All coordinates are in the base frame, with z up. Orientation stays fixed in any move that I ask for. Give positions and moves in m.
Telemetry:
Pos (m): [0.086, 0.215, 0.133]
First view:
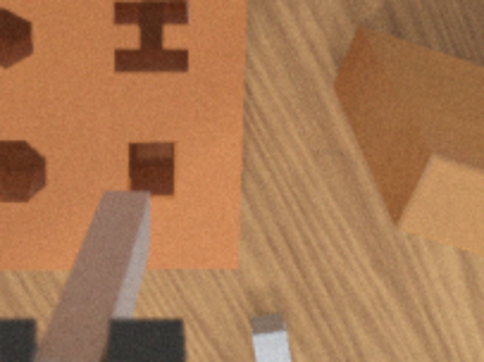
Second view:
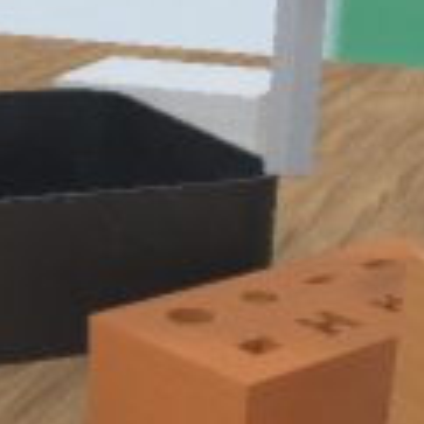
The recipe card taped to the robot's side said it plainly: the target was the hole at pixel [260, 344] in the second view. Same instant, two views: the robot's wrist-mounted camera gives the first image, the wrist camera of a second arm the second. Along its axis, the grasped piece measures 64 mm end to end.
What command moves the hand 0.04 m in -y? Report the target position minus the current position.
[0.000, -0.040, 0.000]
